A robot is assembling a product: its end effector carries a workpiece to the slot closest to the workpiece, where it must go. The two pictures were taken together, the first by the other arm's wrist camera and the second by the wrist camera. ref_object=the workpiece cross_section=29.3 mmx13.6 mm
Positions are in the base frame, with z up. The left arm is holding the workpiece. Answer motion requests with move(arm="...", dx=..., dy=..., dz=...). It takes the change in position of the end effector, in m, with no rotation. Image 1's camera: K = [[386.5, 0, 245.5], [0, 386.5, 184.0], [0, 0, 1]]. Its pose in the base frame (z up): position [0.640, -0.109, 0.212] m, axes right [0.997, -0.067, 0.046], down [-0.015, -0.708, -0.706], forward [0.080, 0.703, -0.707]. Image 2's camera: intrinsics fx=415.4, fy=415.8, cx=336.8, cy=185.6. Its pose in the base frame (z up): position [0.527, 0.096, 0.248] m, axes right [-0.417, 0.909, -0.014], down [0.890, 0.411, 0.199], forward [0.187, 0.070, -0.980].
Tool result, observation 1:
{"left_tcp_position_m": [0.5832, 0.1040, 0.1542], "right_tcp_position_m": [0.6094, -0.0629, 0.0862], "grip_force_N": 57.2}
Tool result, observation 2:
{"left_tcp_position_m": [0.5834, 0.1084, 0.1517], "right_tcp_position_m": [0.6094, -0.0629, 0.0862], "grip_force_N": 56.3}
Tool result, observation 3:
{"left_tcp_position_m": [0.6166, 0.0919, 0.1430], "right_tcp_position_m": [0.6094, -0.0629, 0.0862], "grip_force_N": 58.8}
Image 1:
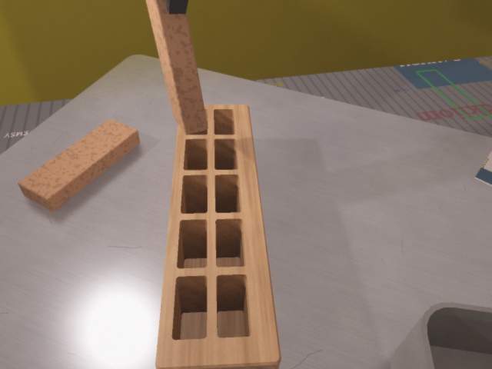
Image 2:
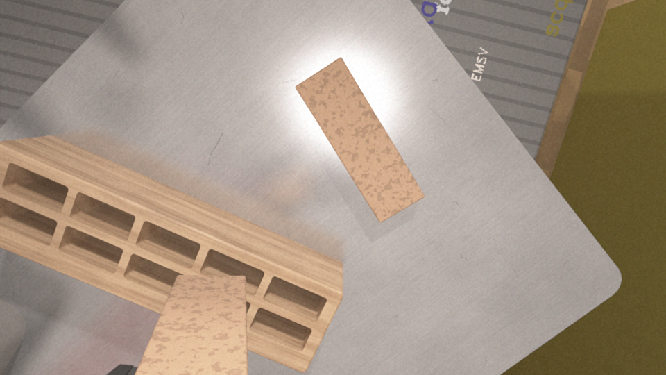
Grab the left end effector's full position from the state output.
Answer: [0.6166, 0.0919, 0.1430]
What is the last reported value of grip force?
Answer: 58.8 N
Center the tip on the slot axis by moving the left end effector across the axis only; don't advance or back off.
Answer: move(arm="left", dx=0.0020, dy=0.0034, dz=0.0000)
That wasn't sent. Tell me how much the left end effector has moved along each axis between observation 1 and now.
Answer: [0.0334, -0.0121, -0.0112]
